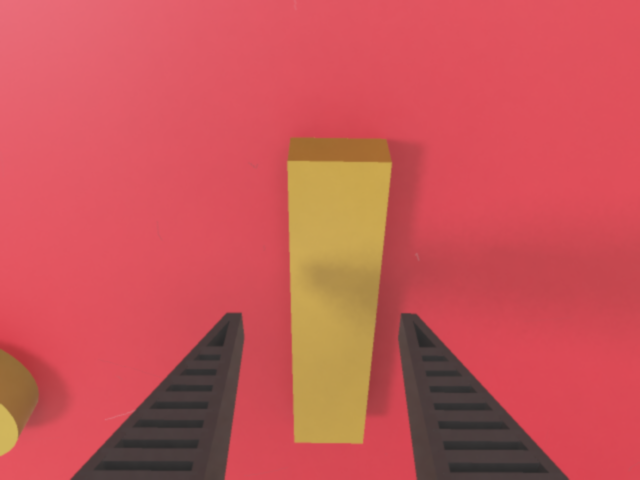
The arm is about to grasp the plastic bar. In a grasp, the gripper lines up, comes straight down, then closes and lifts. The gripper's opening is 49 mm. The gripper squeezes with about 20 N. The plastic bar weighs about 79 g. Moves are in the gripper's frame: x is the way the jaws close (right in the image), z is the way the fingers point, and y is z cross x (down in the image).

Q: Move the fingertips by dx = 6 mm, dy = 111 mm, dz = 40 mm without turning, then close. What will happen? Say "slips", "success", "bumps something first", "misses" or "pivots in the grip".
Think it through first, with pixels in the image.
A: Open fingertips: (283, 429) and (381, 430)
Their height above the table: 9 mm
Way in: clear.
The fingers overlap it by 9 mm from their tips.
Width at the pads: 32 mm
Once gripped, the pads press on it head-on.
Weight: about 79 g
Center of mass: (332, 316), 75 mm horizontally from the middle of where it's gripped
The pads can hold that.
Answer: success

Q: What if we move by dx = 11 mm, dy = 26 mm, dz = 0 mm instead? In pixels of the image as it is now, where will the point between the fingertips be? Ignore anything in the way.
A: (351, 380)

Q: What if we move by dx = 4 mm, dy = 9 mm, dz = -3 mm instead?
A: (334, 353)
